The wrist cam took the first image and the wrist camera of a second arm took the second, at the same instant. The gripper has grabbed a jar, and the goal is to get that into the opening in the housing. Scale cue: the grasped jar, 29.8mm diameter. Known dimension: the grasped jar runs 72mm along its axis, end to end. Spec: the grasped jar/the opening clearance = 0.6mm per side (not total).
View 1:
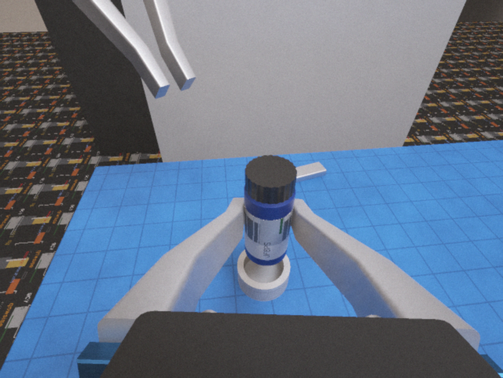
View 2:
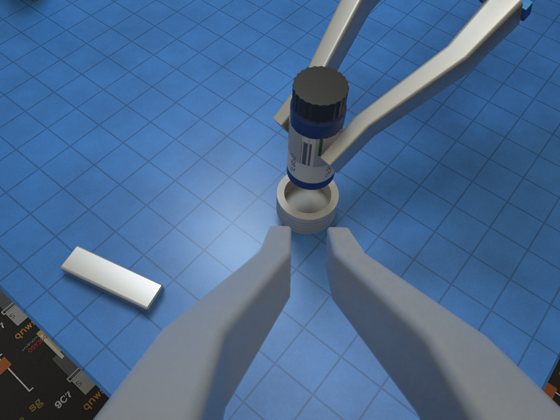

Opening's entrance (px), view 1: (263, 264)
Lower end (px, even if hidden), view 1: (265, 249)
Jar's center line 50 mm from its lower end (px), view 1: (269, 199)
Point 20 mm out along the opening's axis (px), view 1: (264, 249)
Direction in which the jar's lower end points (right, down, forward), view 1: [-0.01, 0.74, 0.67]
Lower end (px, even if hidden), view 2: (310, 172)
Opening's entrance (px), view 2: (307, 193)
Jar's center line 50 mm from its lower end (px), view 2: (317, 115)
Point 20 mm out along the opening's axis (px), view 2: (310, 174)
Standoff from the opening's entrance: 21 mm
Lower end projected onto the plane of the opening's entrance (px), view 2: (308, 191)
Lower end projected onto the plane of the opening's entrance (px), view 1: (264, 265)

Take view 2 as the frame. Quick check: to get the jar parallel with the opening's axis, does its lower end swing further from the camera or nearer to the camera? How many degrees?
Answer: 0.0°

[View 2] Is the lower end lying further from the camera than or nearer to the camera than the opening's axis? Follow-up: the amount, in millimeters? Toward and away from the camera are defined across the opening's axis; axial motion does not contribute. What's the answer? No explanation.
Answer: Further, 1 mm

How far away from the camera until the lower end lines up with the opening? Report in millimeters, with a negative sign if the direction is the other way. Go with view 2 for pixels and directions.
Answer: -1

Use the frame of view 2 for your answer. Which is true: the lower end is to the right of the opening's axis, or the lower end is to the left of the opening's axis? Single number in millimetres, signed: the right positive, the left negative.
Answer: 0

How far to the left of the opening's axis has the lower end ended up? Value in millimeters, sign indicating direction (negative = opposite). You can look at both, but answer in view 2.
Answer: 0
